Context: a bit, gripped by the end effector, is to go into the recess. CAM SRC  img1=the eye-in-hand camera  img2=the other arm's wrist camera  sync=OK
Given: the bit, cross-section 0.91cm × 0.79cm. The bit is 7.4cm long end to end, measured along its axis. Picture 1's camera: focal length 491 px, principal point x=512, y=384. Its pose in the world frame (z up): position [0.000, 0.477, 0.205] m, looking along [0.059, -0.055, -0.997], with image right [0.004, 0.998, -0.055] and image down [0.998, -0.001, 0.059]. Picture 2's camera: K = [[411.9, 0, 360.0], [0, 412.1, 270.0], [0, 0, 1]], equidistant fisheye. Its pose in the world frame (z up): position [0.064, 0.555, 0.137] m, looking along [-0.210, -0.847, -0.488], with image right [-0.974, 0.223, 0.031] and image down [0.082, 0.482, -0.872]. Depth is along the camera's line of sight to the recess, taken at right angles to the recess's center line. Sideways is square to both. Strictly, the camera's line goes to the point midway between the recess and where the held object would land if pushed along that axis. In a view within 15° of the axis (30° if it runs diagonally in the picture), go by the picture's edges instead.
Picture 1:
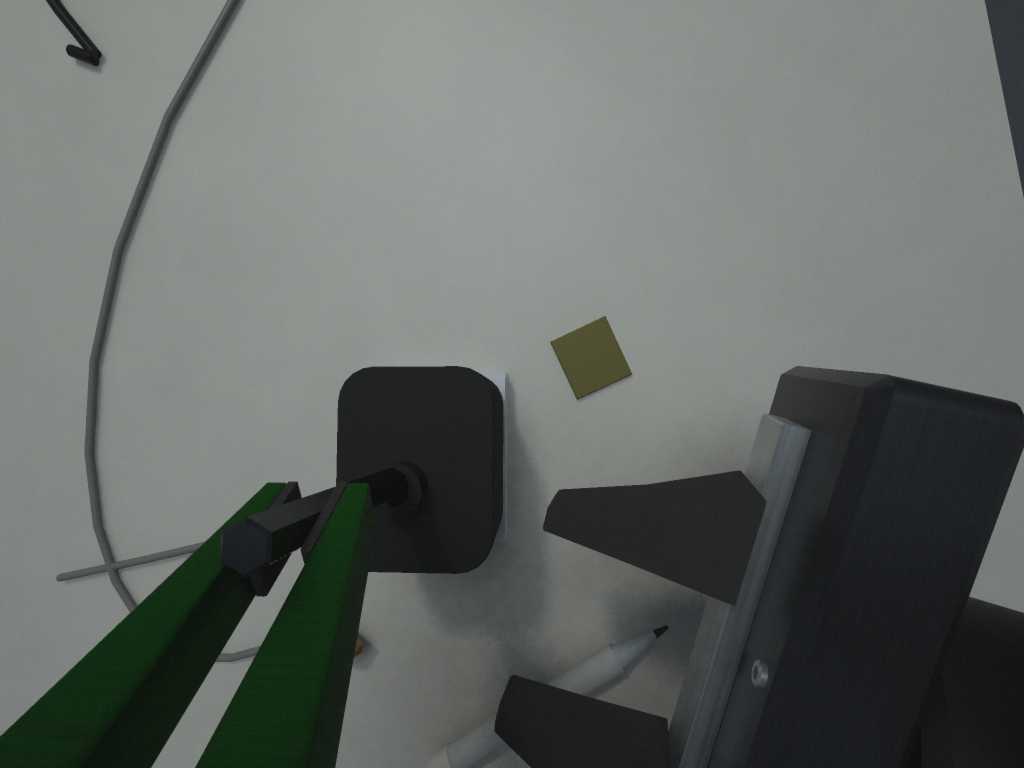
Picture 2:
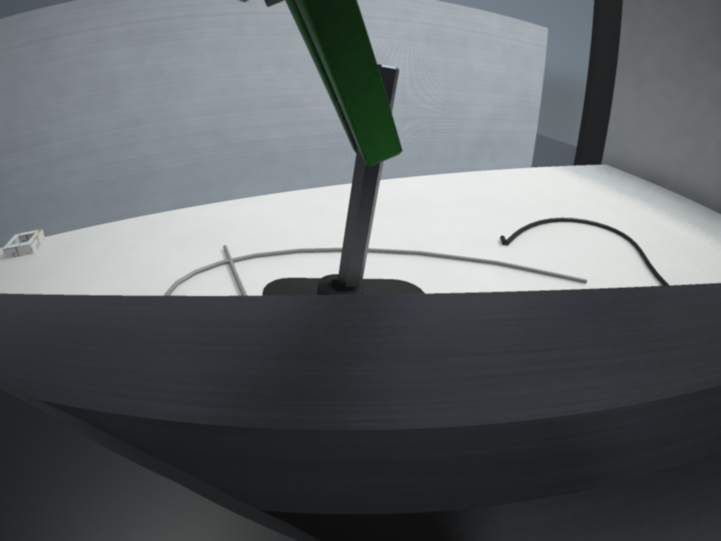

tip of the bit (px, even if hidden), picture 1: x=393, y=482
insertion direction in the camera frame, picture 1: [0.06, 0.06, 1.00]

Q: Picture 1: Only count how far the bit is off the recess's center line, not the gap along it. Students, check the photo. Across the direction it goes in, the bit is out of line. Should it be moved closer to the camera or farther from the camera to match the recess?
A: Farther
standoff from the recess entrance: 1.3 mm
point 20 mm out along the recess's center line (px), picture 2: x=348, y=233
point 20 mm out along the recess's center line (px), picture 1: x=371, y=504
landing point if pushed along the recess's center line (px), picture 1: x=394, y=481
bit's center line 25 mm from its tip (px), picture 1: x=362, y=495
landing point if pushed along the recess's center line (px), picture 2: x=349, y=285
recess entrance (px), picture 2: x=341, y=285

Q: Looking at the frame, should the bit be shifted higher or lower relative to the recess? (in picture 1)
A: Lower

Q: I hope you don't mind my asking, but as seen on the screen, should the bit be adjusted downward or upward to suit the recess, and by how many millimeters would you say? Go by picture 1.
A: Downward, 2.6 mm

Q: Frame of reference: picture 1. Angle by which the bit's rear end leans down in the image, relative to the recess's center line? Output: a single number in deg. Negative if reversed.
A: -1
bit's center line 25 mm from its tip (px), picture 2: x=360, y=215
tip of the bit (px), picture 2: x=349, y=282
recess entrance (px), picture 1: x=394, y=491

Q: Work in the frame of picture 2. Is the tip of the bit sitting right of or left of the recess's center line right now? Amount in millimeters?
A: right, 2.9 mm

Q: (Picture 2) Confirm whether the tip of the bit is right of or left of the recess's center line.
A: right

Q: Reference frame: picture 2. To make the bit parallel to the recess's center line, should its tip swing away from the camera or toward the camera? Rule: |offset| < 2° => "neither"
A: neither

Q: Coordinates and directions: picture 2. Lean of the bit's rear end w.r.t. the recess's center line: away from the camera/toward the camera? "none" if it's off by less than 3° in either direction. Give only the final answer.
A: none
